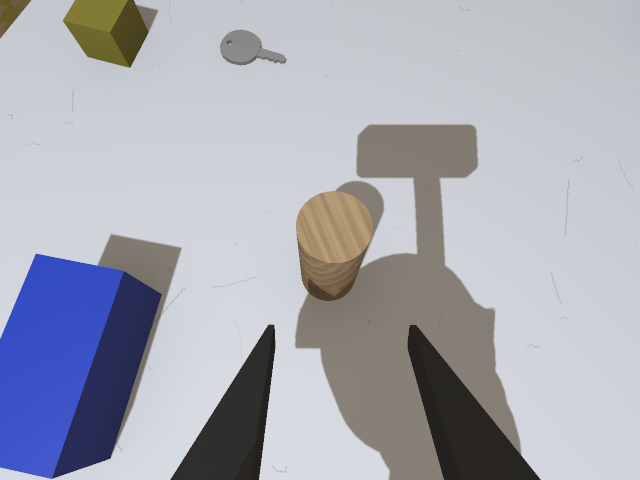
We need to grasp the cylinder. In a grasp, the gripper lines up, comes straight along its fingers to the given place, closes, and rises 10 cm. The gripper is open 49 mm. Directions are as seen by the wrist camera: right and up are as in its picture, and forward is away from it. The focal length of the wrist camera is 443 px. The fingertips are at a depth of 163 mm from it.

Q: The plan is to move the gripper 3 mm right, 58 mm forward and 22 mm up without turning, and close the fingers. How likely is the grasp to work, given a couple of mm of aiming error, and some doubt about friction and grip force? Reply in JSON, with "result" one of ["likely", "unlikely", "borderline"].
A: {"result": "borderline"}
